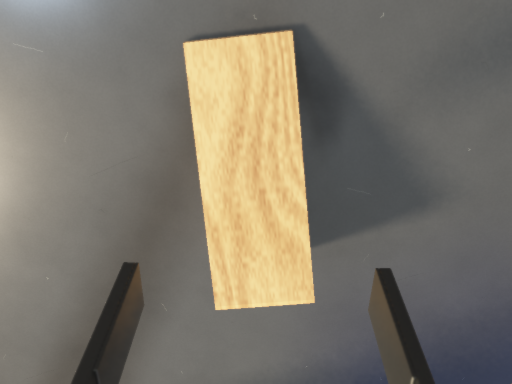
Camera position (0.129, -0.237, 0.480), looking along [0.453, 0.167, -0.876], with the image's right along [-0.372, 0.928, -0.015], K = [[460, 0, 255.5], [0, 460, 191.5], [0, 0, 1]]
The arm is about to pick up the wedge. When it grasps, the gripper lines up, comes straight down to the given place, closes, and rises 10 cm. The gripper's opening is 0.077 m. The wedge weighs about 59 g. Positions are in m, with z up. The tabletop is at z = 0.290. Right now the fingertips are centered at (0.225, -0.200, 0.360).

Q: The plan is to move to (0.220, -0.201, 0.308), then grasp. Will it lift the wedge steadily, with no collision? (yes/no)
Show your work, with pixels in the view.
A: Open fingertips: (171, 195) and (350, 199)
Their height above the table: 0.018 m
Way in: clear.
The fingers overlap it by 0.011 m from their tips.
Width at the pads: 0.045 m
Once gripped, the pads press on it about 5° from head-on.
Weight: about 59 g
Center of mass: (256, 201), 0.004 m horizontally from the middle of where it's gripped
The pads can hold that.
Answer: yes
